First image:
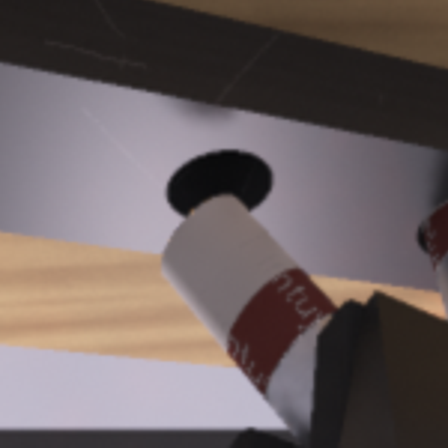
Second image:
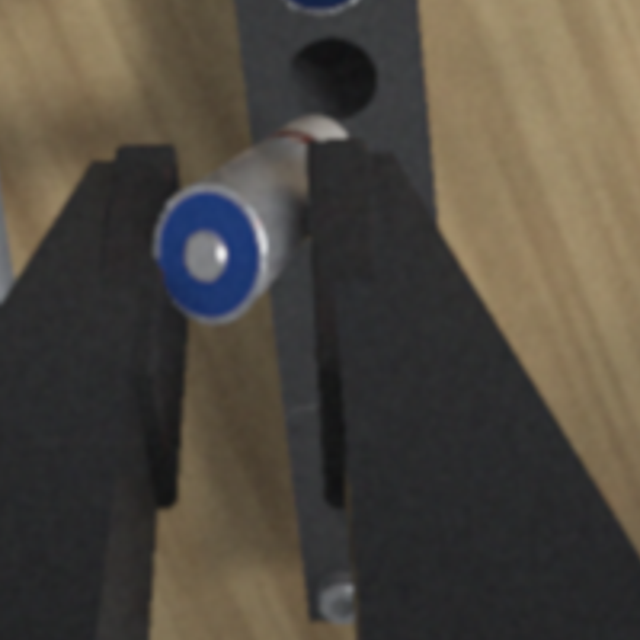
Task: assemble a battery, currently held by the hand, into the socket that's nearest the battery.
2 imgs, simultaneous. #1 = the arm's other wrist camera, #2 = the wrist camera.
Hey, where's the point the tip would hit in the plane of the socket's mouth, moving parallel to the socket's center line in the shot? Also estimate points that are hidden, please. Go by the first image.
(194, 162)
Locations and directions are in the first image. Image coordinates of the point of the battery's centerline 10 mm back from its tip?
(257, 301)
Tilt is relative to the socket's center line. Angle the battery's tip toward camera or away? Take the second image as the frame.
toward
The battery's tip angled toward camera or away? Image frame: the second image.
away
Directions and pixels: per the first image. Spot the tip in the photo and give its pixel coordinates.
(199, 234)
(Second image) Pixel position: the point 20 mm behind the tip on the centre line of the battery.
(277, 194)
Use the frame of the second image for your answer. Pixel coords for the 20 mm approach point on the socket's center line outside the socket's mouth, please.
(343, 188)
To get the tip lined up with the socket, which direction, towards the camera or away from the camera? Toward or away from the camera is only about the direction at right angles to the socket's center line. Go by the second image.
towards
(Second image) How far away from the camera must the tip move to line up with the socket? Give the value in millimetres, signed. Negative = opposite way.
-5
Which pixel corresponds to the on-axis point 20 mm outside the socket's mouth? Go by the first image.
(235, 351)
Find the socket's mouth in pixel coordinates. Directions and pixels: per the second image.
(332, 79)
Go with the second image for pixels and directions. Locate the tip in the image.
(316, 161)
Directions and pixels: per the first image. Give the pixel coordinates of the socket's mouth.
(220, 186)
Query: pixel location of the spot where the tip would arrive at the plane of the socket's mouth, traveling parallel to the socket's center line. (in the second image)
(312, 111)
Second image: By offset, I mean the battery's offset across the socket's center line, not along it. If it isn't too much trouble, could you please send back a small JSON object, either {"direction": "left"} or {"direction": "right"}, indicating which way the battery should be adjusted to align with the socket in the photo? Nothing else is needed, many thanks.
{"direction": "right"}
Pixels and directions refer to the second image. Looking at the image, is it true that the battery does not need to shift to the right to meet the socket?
No
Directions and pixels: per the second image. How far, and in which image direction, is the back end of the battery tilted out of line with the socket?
13° to the left
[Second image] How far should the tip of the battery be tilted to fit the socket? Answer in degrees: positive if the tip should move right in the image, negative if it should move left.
-13°
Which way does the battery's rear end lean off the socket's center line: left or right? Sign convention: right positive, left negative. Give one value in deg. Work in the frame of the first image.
32
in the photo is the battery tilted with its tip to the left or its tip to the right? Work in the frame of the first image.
left
